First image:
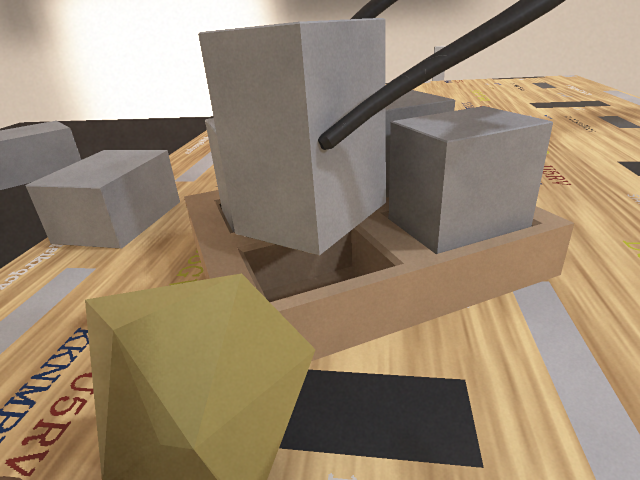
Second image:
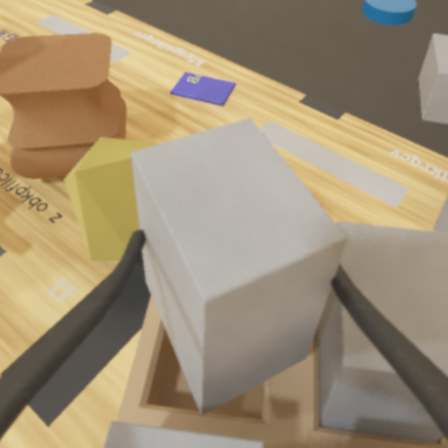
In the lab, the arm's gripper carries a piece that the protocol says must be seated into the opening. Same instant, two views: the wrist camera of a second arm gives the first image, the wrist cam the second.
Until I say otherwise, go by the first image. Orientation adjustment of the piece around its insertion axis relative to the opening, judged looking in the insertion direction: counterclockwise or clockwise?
clockwise

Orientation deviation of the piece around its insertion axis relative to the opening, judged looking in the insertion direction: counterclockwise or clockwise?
counterclockwise

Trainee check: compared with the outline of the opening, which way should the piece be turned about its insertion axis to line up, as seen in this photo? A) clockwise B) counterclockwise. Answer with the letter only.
A

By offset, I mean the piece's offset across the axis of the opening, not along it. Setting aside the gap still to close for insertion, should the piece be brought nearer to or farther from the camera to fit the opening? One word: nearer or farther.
nearer

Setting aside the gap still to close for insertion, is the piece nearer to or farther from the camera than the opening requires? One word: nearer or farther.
farther

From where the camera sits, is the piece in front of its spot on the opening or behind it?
behind

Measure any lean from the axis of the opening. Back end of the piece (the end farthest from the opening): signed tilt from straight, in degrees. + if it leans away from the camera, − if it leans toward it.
2°

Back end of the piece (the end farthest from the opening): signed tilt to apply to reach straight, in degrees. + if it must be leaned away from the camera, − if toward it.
-2°

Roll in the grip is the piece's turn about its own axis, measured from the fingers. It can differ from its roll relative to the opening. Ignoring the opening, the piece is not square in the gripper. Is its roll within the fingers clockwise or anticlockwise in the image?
Anticlockwise

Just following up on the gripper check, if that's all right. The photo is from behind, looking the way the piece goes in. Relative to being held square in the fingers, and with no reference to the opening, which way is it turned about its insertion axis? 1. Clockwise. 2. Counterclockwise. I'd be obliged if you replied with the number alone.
2
